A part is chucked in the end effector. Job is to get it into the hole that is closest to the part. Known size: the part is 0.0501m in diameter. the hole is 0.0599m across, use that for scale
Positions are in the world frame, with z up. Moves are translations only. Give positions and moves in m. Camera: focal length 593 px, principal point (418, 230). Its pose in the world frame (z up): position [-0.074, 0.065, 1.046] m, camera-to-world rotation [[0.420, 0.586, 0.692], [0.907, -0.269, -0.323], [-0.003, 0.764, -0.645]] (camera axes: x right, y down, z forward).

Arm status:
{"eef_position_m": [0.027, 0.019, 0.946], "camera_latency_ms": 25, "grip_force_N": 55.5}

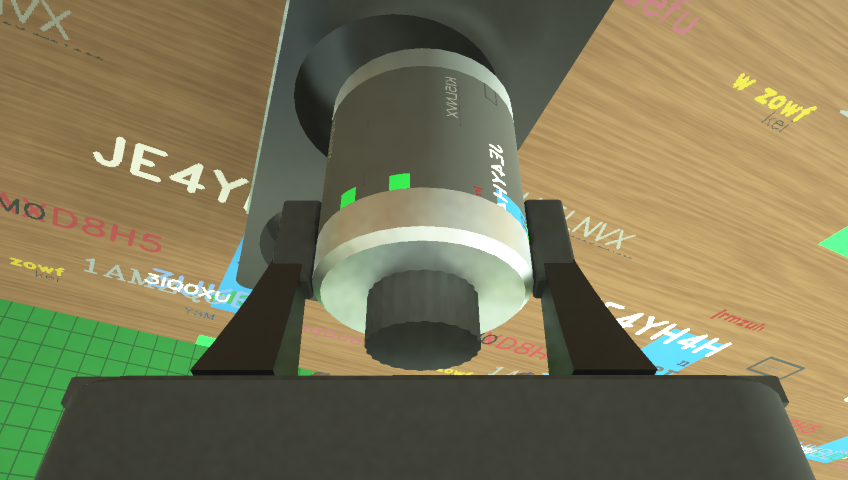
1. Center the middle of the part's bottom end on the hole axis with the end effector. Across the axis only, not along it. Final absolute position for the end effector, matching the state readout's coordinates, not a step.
[0.025, 0.012, 0.946]

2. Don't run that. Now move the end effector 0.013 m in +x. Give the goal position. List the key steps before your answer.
Now at [0.027, 0.019, 0.946]
Move by [0.013, 0.000, 0.000]
x: 0.027 + 0.013 = 0.040
y: 0.019 + 0.000 = 0.019
z: 0.946 + 0.000 = 0.946
Answer: [0.040, 0.019, 0.946]
